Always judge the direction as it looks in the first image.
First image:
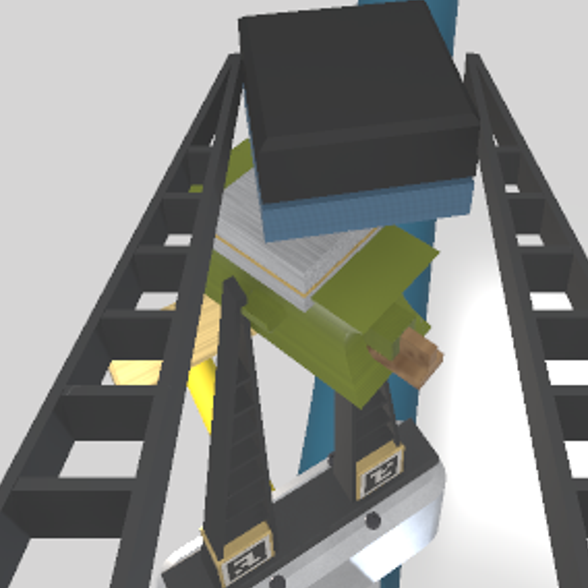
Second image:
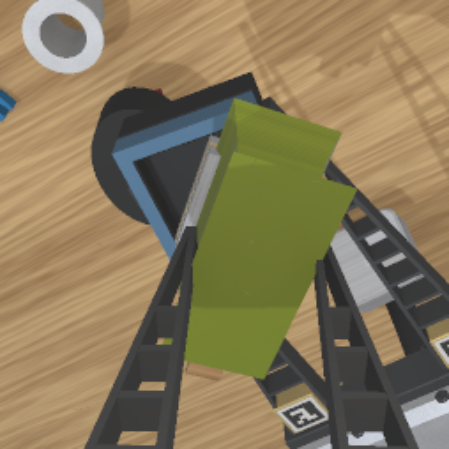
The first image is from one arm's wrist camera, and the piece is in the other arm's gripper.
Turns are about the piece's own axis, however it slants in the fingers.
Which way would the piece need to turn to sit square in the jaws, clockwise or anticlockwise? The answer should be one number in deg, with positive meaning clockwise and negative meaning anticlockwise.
+19
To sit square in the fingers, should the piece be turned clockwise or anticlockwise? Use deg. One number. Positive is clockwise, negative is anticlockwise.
+19
